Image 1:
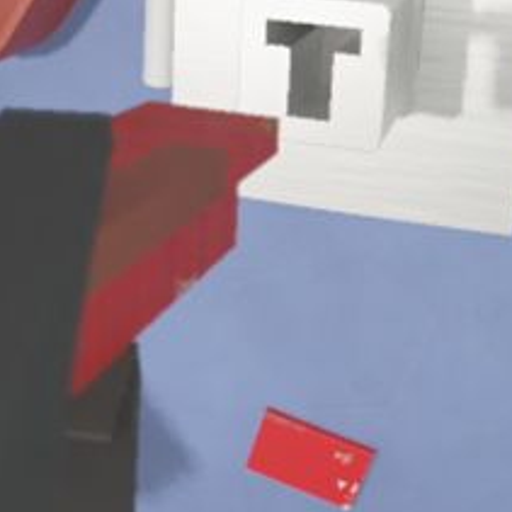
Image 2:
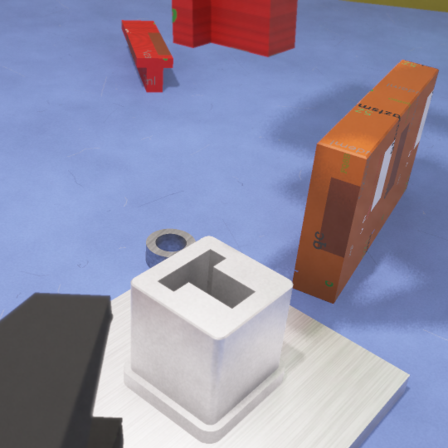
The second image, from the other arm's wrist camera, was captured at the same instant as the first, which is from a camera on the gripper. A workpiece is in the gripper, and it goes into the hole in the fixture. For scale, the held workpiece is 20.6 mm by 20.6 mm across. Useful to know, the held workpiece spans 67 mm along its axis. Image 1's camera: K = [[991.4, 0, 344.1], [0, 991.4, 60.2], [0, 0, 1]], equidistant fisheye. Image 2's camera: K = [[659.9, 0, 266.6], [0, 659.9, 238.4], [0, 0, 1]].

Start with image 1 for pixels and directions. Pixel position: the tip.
(210, 175)

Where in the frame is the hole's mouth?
(310, 71)

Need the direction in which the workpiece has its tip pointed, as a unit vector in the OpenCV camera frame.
[0.21, -0.12, 0.97]

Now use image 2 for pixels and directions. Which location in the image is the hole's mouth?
(213, 281)

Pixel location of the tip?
(242, 42)

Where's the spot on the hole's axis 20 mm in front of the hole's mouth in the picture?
(219, 219)

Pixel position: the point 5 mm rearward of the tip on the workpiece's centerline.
(242, 18)

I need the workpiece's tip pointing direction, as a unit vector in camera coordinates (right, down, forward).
[-0.04, 0.85, 0.52]

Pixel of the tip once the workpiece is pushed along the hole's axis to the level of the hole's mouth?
(219, 281)

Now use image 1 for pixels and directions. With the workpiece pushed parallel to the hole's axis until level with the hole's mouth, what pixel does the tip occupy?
(316, 76)

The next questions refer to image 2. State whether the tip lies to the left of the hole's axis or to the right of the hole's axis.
Right

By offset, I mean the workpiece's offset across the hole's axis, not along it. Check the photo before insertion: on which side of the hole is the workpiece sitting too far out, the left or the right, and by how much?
The right, 1.4 mm

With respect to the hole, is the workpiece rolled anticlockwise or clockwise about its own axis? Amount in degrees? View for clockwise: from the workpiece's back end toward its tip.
Anticlockwise, 0.7°

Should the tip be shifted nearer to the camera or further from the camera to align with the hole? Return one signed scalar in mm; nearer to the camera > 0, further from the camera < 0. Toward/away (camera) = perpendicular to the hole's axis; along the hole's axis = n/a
0.5

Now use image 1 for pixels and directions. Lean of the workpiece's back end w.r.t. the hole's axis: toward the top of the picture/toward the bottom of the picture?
Up

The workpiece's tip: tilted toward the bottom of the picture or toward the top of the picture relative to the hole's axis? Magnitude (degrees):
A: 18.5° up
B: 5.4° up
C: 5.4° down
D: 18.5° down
C
